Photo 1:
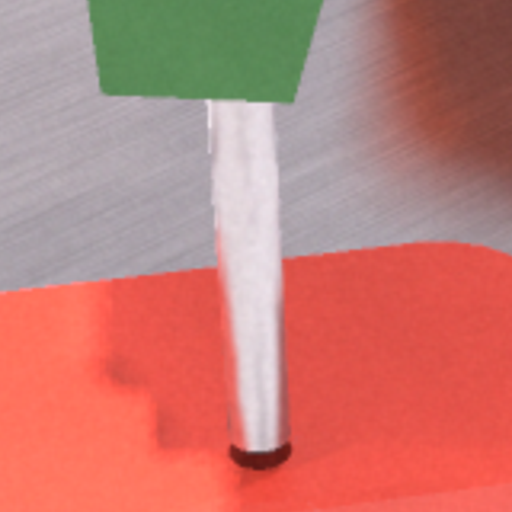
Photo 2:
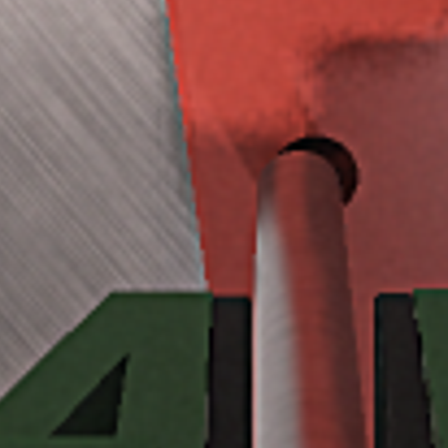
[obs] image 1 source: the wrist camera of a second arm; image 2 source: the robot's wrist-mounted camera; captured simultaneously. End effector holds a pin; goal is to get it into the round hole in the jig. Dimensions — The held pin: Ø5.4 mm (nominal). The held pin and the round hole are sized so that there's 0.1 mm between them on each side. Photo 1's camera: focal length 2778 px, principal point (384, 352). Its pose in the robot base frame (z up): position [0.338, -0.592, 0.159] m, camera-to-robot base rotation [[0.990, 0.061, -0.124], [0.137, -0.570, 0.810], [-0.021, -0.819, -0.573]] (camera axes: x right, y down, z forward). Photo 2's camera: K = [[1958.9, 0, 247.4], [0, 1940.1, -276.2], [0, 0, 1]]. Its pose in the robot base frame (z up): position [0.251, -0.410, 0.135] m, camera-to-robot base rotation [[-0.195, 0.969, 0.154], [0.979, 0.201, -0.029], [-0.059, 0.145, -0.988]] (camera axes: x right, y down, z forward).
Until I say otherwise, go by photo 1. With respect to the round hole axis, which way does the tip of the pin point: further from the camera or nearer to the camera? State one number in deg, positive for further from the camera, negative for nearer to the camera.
-3
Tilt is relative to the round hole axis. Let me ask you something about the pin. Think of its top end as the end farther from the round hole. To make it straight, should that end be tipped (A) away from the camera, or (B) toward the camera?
B
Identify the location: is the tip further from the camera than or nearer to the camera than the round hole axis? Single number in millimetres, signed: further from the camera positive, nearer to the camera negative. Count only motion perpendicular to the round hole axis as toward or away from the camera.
-1.0
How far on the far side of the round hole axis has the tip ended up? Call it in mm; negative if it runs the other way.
-1.0
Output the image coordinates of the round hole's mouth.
(260, 450)
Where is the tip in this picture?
(259, 440)
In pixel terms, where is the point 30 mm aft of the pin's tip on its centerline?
(242, 129)
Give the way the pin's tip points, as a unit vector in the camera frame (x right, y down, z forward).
[0.02, 0.85, 0.53]
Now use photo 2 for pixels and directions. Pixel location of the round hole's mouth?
(315, 176)
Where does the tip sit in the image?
(298, 186)
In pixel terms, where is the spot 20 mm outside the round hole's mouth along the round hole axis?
(306, 313)
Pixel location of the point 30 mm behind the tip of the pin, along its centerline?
(309, 422)
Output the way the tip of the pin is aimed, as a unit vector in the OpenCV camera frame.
[0.01, -0.15, 0.99]
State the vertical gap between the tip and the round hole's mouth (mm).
1.8 mm
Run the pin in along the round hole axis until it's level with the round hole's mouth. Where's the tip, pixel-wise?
(299, 176)
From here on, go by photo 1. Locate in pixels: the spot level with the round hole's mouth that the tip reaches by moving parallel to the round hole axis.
(260, 457)
